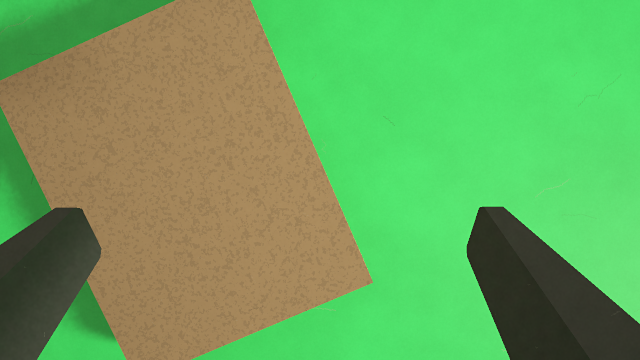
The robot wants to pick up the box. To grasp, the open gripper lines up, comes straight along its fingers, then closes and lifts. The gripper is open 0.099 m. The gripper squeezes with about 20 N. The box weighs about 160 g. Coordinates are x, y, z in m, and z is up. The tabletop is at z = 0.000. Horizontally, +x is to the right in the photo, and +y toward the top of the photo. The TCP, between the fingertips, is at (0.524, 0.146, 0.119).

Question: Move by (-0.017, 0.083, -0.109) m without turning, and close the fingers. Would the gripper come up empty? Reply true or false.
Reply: true

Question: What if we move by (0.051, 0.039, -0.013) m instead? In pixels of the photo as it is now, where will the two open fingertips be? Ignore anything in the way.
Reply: (289, 86) and (633, 85)
